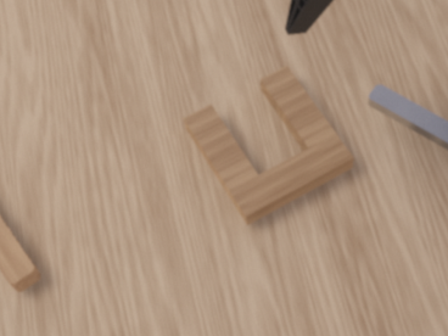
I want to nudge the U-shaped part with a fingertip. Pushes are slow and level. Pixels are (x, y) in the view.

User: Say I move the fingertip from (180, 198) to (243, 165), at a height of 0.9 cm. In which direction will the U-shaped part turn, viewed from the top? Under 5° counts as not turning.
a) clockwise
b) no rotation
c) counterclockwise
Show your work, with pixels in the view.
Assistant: In the view, it goes mostly right.
The center of mass is at (272, 149).
The push's line passes through the center of mass.
Pushing right, through the center of mass, slides it with almost no turn.
Answer: b
